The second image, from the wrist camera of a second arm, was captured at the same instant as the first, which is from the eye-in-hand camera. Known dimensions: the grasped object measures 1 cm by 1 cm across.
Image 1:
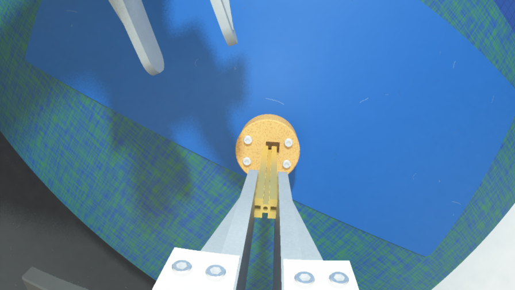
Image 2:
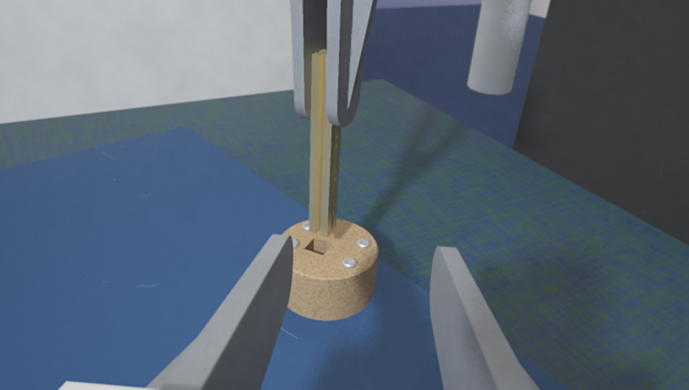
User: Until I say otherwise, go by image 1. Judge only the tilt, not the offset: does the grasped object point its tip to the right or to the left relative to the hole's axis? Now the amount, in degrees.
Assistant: 0°
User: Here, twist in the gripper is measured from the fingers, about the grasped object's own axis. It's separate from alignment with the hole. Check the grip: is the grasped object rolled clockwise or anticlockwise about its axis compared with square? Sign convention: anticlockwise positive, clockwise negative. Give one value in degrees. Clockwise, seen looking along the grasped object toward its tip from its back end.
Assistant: 0
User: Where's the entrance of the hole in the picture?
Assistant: (272, 148)
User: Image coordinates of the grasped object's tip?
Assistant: (269, 152)
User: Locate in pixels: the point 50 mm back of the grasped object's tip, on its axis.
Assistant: (267, 178)
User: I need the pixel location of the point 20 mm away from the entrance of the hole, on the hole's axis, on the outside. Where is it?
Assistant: (272, 156)
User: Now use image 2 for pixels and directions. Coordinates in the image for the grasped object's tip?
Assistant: (322, 229)
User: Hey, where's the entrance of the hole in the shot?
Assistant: (318, 246)
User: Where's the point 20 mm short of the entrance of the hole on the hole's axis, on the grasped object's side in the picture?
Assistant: (319, 213)
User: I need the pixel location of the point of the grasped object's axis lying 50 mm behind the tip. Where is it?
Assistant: (325, 135)
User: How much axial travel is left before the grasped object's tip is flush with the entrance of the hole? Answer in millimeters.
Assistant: 11.3 mm
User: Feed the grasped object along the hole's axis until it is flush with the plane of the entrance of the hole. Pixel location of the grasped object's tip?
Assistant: (322, 247)
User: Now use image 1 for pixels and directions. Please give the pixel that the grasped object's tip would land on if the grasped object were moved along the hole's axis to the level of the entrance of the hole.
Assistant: (269, 148)
